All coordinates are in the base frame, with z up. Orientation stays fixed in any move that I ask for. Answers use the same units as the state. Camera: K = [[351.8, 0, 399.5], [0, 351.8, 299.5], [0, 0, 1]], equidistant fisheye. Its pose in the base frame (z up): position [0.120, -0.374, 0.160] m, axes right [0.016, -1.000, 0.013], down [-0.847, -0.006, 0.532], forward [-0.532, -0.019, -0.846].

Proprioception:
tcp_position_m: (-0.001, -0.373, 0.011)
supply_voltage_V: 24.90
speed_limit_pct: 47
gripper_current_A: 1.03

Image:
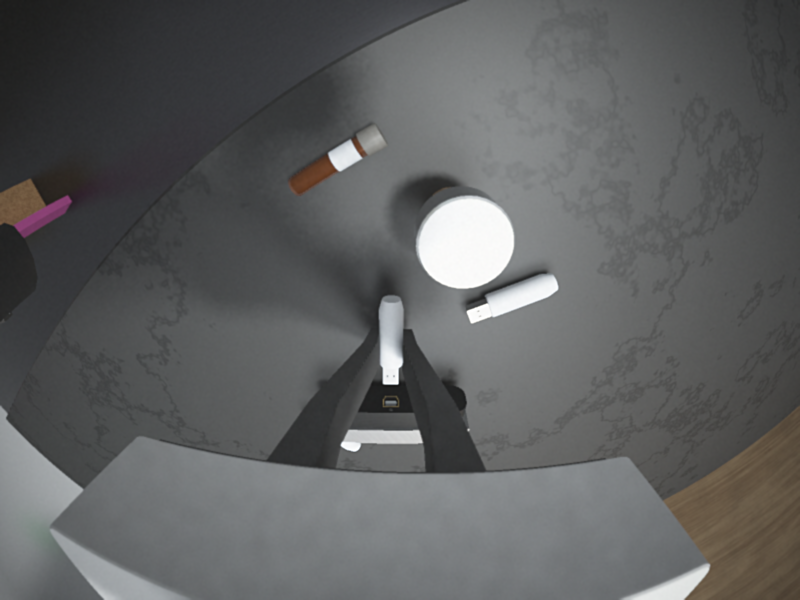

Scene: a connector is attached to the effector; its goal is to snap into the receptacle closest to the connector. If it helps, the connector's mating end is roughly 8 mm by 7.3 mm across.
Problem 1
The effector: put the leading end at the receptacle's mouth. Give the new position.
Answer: (-0.019, -0.373, 0.011)

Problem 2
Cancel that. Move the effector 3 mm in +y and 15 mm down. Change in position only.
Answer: (0.000, 0.003, -0.015)
